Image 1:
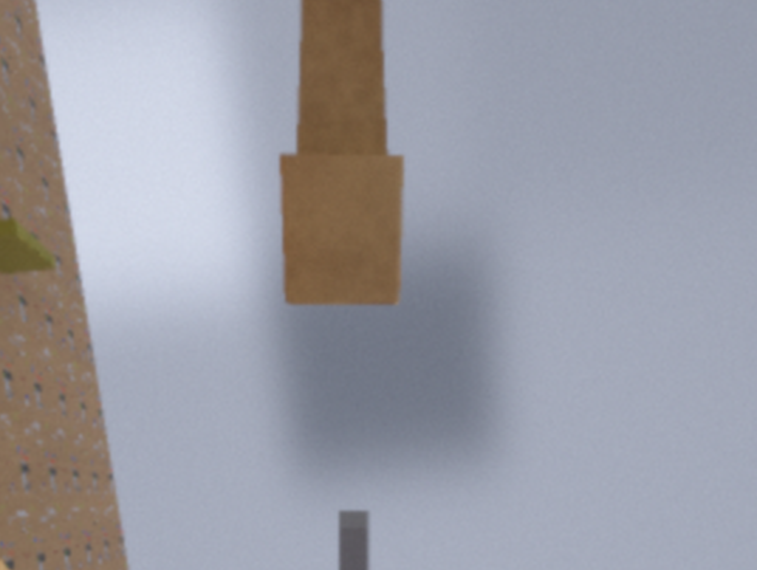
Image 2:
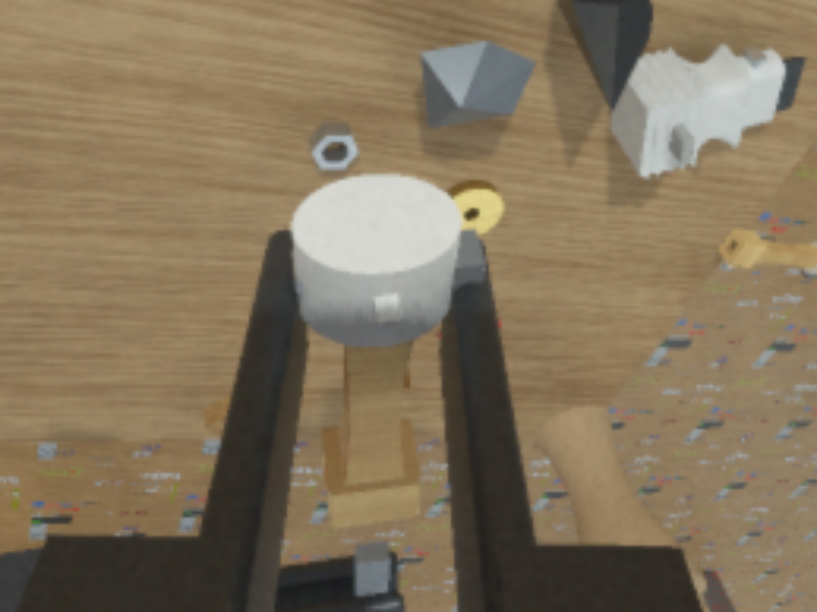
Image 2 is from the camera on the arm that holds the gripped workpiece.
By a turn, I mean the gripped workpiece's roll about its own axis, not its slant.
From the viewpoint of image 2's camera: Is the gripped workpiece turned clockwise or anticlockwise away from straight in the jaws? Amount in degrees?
Anticlockwise, 9 deg
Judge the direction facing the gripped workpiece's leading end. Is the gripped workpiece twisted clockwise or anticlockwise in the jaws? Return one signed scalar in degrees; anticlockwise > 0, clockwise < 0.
-9
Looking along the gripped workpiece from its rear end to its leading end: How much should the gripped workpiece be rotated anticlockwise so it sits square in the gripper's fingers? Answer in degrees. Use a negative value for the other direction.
-9
